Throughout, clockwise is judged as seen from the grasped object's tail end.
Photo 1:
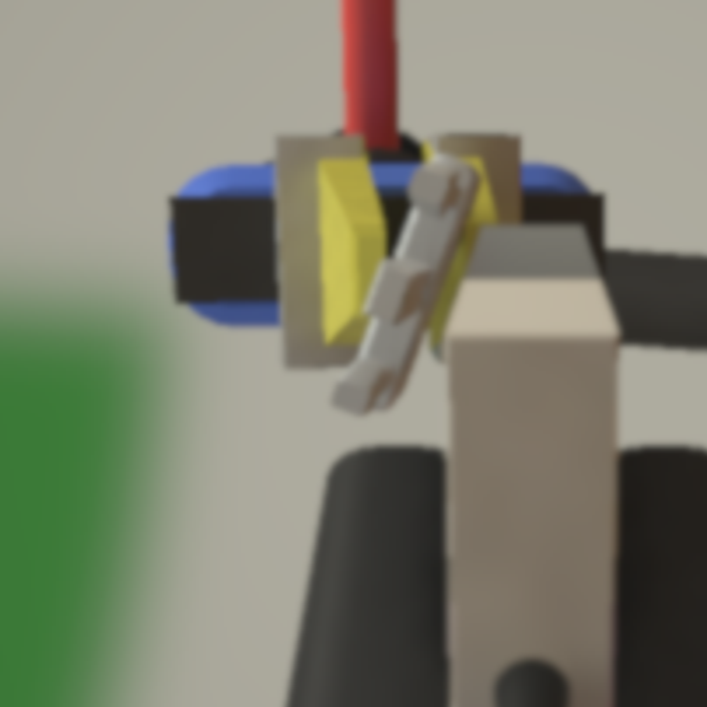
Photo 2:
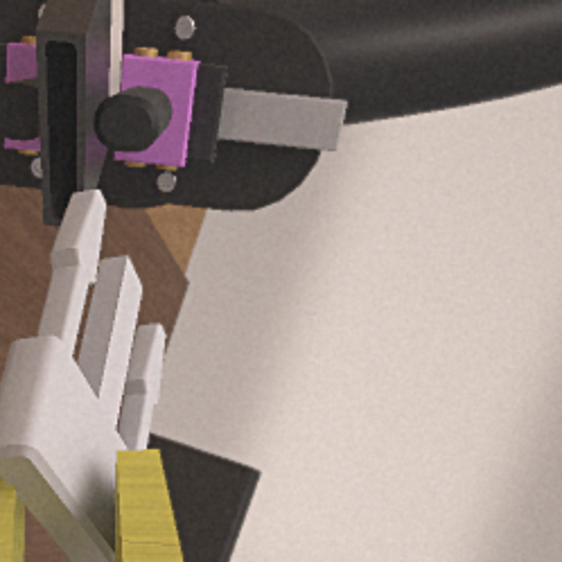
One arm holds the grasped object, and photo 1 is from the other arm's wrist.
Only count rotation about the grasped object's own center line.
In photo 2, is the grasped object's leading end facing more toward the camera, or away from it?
away

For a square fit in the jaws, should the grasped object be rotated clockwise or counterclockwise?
clockwise
